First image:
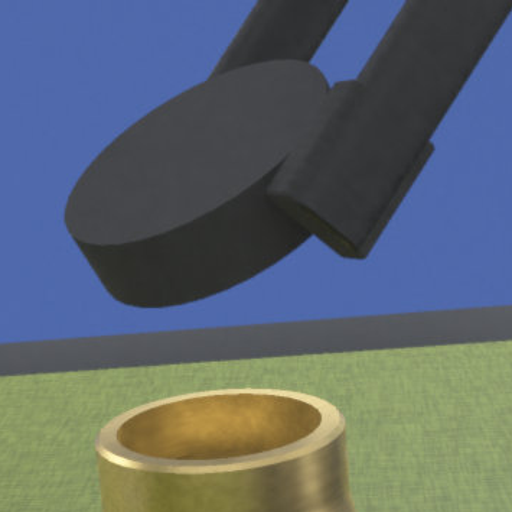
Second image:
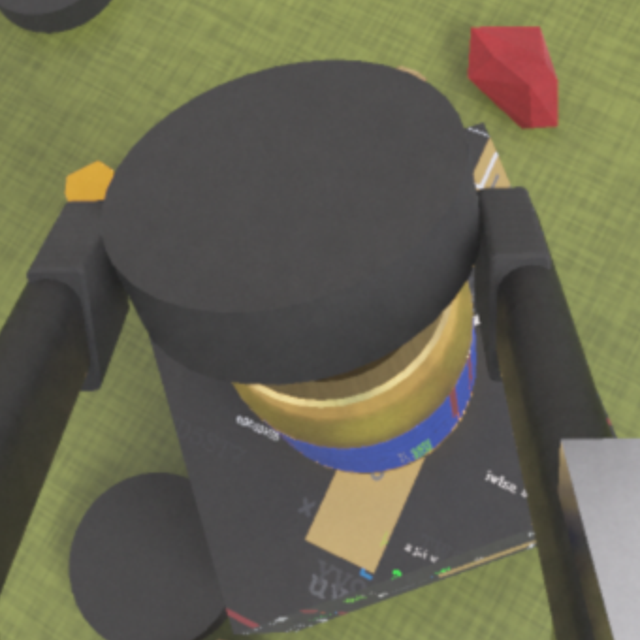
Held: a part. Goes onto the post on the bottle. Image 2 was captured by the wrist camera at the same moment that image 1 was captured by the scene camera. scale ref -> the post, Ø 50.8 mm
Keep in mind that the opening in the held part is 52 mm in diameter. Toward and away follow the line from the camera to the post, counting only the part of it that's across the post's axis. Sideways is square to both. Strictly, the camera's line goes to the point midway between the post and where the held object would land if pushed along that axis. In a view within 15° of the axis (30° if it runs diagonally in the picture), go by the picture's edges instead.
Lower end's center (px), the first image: (227, 213)
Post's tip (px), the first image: (218, 424)
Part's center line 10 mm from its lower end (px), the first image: (204, 173)
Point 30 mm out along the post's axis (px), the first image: (204, 279)
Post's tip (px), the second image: (324, 276)
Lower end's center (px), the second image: (304, 246)
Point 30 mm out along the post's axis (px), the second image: (300, 226)
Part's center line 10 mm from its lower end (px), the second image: (289, 200)
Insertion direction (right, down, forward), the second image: [0.13, 0.32, 0.94]
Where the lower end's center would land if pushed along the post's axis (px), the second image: (337, 312)
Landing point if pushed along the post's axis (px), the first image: (244, 414)
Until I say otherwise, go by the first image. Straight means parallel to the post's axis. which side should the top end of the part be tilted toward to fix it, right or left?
right
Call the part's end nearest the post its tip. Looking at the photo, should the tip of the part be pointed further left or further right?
It should be pointed further left.
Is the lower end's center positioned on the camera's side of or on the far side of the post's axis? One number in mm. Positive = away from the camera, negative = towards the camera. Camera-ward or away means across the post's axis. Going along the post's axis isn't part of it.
5
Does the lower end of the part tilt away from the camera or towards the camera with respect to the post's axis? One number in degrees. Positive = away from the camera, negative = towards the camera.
18
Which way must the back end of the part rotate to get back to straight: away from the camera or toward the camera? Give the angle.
Away from the camera, 18°
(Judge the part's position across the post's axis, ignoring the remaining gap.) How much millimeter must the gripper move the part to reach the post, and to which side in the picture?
6 mm to the left
